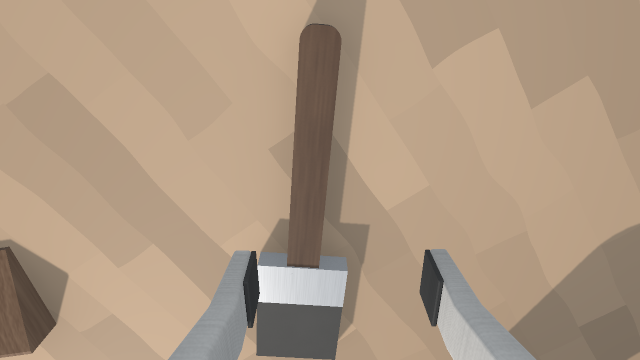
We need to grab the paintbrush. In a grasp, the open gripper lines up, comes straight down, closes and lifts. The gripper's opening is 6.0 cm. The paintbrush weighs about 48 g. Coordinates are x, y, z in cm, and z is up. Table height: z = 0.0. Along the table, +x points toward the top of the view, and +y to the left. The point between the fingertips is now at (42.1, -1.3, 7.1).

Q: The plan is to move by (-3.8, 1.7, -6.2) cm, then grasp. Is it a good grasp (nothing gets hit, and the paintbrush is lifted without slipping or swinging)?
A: Yes.

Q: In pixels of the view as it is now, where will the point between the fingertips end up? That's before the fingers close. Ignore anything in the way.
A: (302, 256)

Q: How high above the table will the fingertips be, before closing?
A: 0.9 cm

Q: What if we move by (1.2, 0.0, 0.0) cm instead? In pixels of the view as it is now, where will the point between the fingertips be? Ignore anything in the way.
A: (340, 243)

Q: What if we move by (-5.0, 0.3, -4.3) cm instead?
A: (327, 296)

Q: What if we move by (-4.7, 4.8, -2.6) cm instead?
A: (235, 317)

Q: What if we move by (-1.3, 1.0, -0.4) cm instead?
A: (312, 292)
